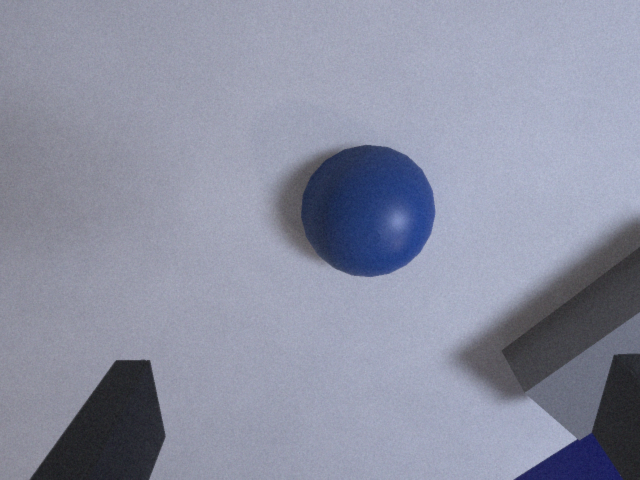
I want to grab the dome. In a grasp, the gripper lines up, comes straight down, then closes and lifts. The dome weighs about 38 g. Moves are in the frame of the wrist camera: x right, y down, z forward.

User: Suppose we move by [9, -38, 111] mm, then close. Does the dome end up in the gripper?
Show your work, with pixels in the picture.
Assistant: Open fingertips: [265, 225] and [469, 222]
Their height above the table: 19 mm
Way in: clear.
The fingers overlap it by 12 mm from their tips.
They meet a corner or a slope.
That's too steep for friction to hold.
Answer: No.

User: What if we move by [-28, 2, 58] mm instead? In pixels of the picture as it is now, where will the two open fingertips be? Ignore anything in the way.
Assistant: [134, 345] and [407, 342]

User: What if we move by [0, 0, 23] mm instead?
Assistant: [191, 367] and [546, 363]
